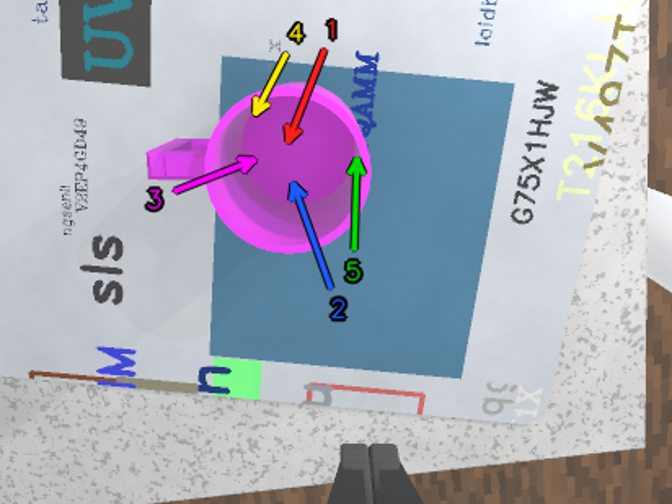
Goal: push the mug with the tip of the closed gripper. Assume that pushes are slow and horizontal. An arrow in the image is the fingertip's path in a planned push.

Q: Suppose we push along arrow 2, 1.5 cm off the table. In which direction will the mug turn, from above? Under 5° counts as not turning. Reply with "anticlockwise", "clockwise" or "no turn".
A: no turn
